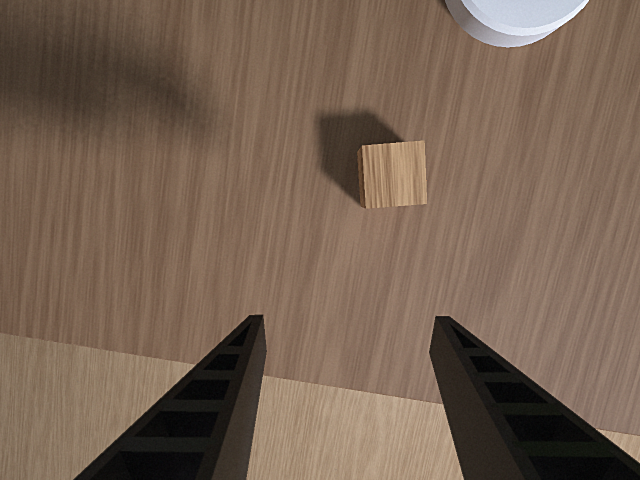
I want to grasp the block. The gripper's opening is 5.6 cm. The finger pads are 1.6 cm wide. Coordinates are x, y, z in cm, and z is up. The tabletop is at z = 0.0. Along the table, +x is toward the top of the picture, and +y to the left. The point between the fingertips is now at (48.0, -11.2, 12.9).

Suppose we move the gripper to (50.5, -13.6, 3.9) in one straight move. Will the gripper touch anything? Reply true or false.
false
